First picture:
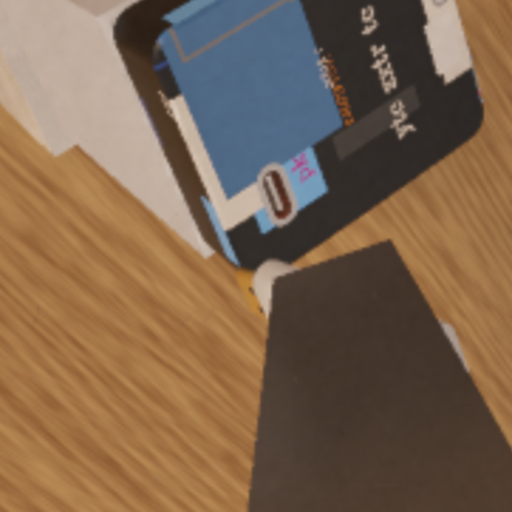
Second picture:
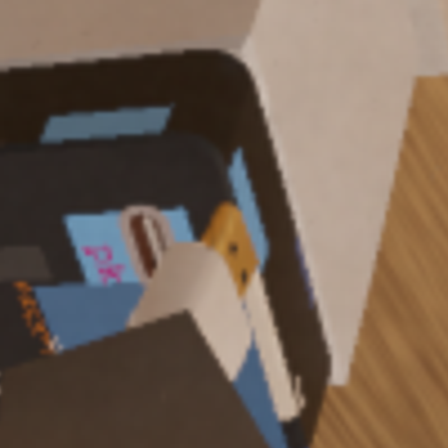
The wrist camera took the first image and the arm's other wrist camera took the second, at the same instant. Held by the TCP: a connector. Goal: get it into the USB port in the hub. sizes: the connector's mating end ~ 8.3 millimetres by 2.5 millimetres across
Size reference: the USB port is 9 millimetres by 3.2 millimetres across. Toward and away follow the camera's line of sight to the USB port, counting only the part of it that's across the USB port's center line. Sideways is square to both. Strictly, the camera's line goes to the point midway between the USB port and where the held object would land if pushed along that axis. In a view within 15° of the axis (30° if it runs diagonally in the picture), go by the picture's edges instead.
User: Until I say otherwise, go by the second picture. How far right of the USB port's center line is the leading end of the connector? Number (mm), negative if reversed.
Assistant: 7.2
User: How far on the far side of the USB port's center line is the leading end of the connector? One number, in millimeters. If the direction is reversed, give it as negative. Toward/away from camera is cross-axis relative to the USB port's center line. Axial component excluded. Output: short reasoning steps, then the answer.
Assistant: The second picture: tip at [238, 234], USB port at [152, 249]
The first picture: tip at [249, 290], USB port at [277, 195]
Let g be the gap along the axis, d the offset away from the second picture's camera, and s the offset to the right in the second picture
s ≈ 7.2 mm
In the second picture it looks -4.0 mm out along the axis: 0.68 g + 0.73 d - 0.02 s = -4.0
In the first picture it looks 4.7 mm out along the axis: 0.63 g - 0.43 d - 0.65 s = 4.7
Solving: g = 6.9 mm, d = -11.7 mm
So: -11.7
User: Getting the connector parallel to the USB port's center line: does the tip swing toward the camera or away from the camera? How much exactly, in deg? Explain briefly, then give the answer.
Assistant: Tip at [238, 234]
10 mm back along its center line: [198, 318]
If it were straight, that would be at [214, 308]
The difference has a component of 15.8 px away from the camera
At about 8.29 px/mm, that's 15.8 / 8.29 = 1.9 mm
Its rear end leans asin(1.9 / 10) = 11° that way, so its tip points toward the camera
So: 11° away
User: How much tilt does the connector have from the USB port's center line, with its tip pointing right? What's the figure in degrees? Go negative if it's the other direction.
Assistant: 6
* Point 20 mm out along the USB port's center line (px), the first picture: [351, 247]
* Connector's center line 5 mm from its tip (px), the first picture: [270, 298]
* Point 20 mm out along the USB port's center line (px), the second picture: [96, 392]
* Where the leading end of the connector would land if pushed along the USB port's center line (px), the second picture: [254, 186]
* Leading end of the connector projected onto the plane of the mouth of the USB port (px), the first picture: [227, 270]
